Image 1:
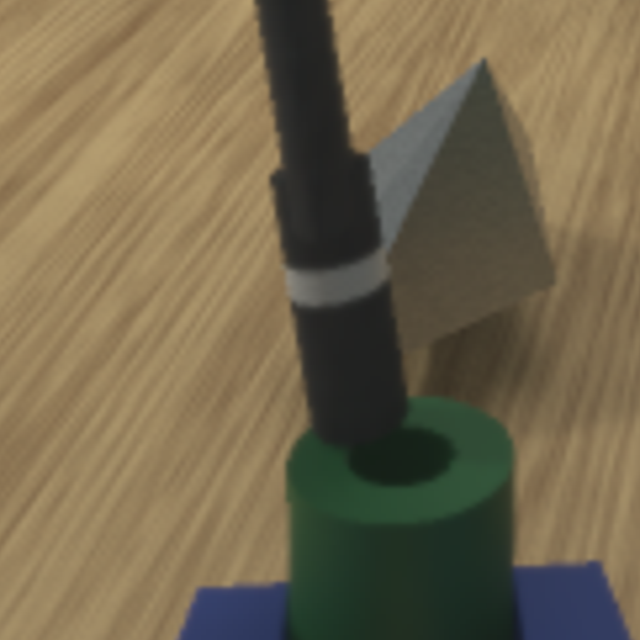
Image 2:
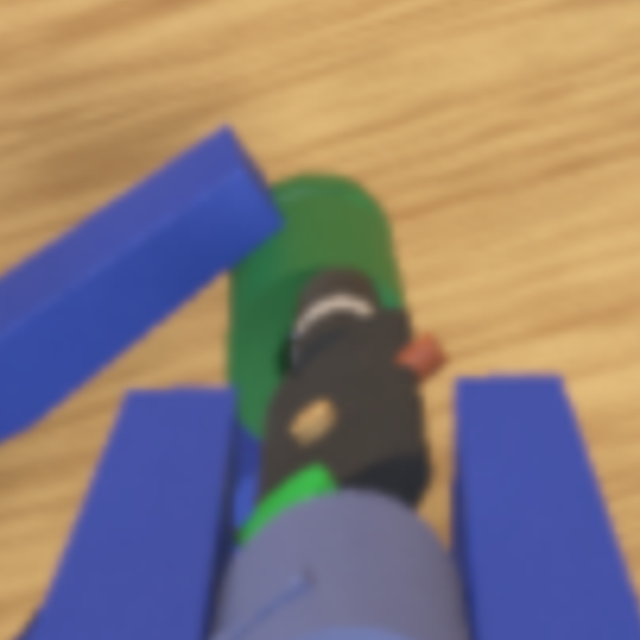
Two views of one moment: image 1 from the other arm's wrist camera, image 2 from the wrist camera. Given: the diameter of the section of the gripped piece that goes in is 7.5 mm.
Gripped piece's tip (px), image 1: (361, 420)
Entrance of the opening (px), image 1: (401, 455)
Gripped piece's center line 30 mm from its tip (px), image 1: (298, 38)
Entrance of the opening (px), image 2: (321, 360)
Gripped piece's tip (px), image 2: (339, 309)
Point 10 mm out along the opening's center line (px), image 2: (326, 415)
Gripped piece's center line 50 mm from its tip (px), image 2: (339, 536)
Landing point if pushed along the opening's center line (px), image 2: (338, 305)
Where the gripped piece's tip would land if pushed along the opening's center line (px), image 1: (361, 428)
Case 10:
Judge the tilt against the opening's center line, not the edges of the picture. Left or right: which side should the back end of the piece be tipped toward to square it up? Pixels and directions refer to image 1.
Right
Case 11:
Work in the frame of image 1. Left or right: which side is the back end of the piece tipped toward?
Left
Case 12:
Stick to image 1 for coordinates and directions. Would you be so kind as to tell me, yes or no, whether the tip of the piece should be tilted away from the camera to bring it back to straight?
Yes
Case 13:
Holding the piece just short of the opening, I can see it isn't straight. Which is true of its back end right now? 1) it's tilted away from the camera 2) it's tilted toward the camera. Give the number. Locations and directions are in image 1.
1
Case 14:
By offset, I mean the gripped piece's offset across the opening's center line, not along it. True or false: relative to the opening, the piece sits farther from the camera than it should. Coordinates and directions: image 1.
True
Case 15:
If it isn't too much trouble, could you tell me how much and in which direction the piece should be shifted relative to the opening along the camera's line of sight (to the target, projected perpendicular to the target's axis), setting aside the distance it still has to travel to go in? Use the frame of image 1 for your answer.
3.9 mm toward the camera
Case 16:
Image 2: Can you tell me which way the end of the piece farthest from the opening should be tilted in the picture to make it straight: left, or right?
Right
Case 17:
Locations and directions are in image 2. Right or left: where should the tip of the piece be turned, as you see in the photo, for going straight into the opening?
left
